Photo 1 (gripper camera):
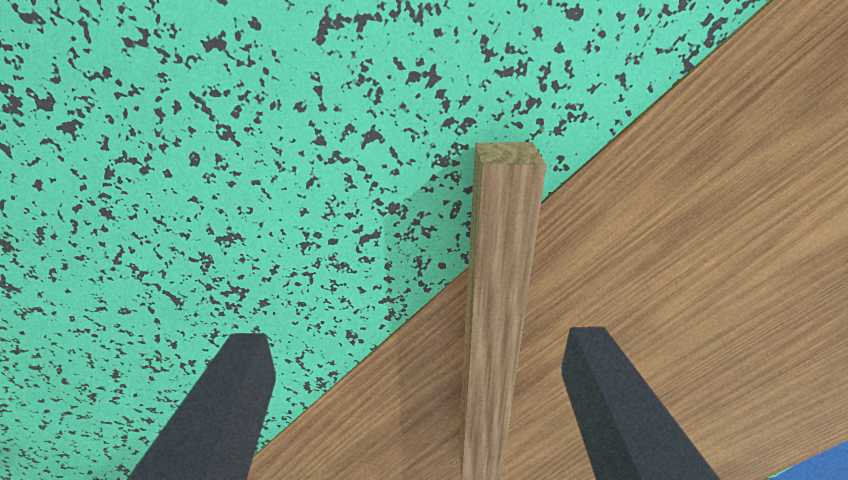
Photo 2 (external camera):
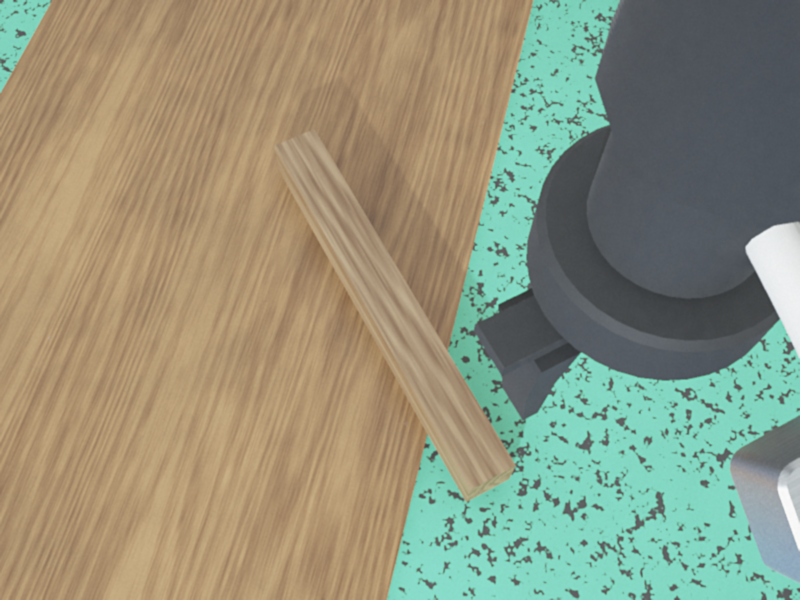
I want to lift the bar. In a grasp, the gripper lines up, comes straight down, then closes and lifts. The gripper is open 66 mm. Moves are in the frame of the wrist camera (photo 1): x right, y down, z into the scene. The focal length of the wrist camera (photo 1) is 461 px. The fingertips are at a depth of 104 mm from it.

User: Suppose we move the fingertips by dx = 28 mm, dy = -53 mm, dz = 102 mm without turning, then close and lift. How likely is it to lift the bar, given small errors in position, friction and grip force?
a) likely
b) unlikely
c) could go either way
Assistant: a

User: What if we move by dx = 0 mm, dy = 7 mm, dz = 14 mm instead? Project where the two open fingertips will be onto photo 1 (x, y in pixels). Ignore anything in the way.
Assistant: (289, 370) and (548, 365)

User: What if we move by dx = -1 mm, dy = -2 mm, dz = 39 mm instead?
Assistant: (310, 316) and (524, 312)

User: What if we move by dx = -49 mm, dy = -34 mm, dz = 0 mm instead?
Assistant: (50, 202) and (346, 198)

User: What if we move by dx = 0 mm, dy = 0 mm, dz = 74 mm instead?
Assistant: (335, 306) and (506, 303)
